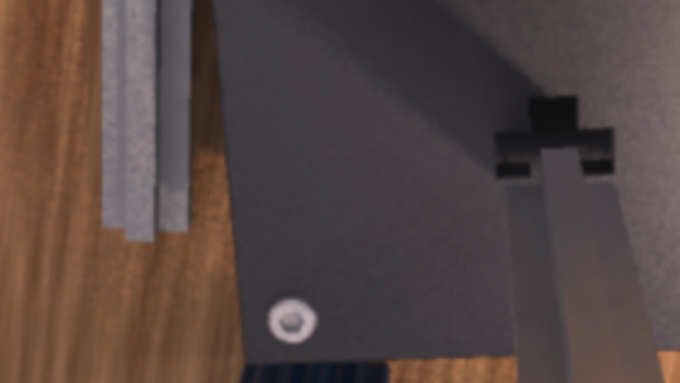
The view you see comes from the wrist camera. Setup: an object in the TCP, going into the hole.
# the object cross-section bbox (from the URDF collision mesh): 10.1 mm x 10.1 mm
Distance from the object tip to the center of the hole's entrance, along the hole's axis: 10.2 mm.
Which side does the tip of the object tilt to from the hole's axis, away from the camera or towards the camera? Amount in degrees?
Towards, 0.1 deg
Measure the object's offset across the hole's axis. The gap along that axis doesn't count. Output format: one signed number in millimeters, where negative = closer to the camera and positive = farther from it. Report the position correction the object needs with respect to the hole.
-0.9
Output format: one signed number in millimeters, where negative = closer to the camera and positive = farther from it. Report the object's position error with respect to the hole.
0.9
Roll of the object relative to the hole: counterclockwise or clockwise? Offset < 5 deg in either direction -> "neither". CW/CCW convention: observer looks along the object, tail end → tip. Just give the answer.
neither
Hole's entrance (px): x=554, y=153
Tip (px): x=559, y=200
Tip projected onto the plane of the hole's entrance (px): x=554, y=162
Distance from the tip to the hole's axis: 0.9 mm
